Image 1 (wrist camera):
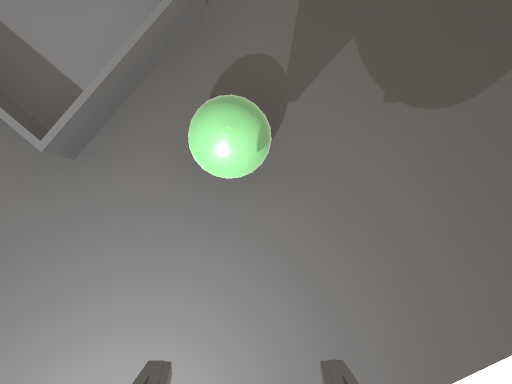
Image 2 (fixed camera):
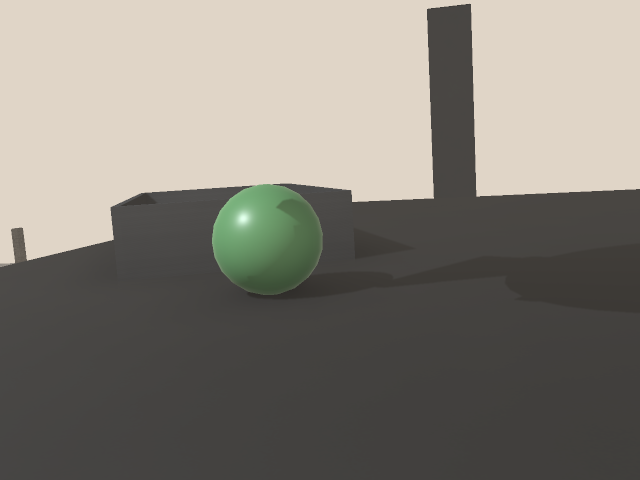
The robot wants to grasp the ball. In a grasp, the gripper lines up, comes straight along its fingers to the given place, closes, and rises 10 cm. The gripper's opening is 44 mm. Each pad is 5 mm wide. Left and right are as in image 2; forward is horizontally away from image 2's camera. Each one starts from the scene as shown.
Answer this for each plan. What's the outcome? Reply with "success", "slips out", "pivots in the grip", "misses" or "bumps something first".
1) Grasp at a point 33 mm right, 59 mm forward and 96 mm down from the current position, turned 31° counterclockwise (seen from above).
bumps something first
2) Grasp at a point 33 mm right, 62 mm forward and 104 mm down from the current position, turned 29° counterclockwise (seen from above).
bumps something first
